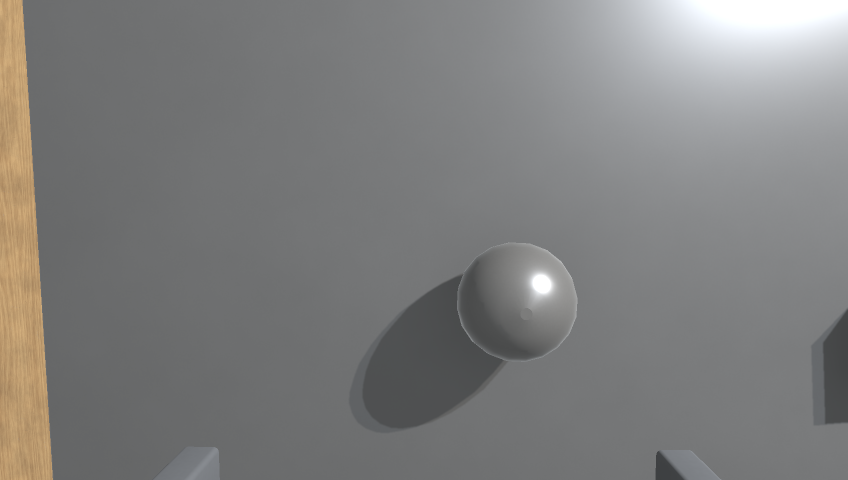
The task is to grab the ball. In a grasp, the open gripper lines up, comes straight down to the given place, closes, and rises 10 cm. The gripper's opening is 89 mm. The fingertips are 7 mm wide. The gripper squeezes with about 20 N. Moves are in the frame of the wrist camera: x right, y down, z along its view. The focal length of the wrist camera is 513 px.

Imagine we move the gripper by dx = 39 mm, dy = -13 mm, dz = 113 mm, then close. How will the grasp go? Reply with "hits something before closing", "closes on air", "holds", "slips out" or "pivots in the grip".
holds
